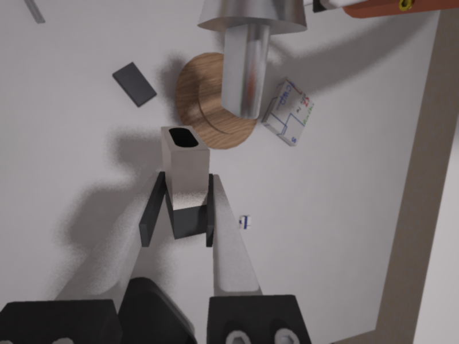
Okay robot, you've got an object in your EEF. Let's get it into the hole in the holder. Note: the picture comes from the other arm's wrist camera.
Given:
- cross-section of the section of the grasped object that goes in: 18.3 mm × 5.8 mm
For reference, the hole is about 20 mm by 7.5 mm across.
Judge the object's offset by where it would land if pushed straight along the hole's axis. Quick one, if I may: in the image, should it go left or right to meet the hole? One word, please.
left
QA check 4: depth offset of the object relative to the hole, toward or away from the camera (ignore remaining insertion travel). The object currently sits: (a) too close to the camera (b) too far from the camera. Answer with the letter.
a
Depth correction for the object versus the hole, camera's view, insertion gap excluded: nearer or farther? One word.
farther
